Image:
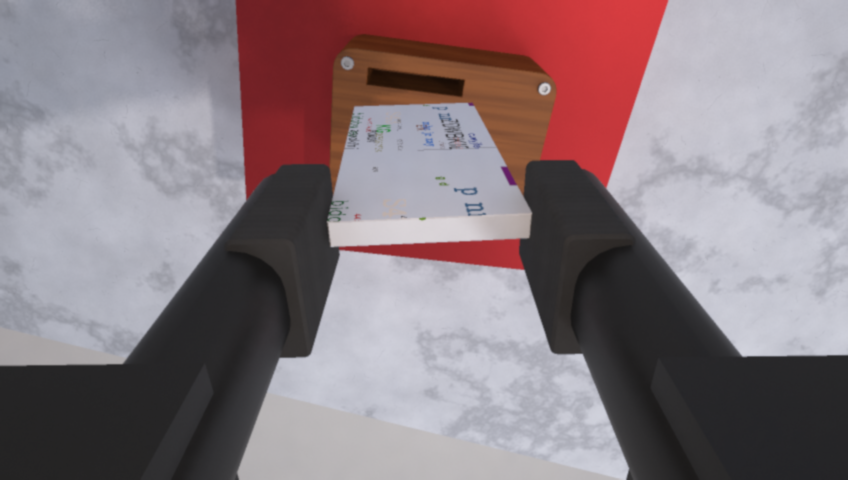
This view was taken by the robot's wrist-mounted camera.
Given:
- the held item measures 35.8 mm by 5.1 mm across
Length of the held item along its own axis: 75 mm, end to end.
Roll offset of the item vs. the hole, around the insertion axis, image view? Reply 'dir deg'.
ccw 8
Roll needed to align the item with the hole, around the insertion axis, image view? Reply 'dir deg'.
cw 8
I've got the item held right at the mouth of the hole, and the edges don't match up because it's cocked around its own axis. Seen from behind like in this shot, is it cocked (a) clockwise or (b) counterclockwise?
b
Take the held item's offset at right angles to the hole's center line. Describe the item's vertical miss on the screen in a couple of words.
Too far up
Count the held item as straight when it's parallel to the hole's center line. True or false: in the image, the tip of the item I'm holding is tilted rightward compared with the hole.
False
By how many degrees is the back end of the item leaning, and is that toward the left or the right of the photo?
3°, toward the right.
